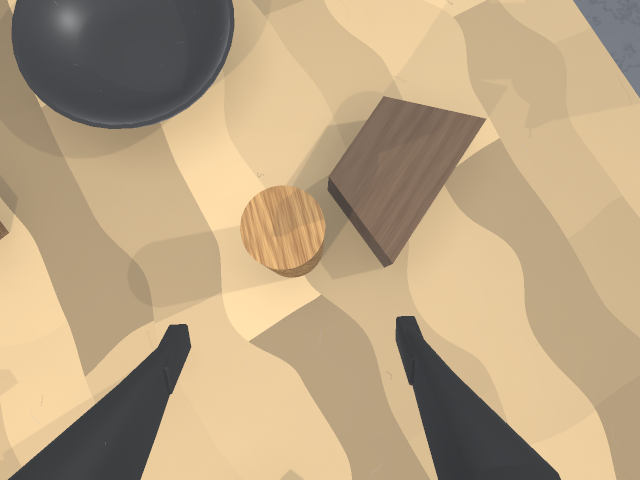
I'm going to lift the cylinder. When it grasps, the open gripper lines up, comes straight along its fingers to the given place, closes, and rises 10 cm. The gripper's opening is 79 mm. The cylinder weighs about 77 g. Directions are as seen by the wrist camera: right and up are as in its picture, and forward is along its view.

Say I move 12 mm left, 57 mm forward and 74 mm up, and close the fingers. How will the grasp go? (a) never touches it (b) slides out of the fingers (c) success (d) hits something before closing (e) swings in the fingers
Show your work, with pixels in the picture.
Open fingertips: [198, 168] and [352, 163]
Their height above the table: 89 mm
Way in: clear.
Between the pads: nothing. They close 6 mm to the side of it.
Answer: a
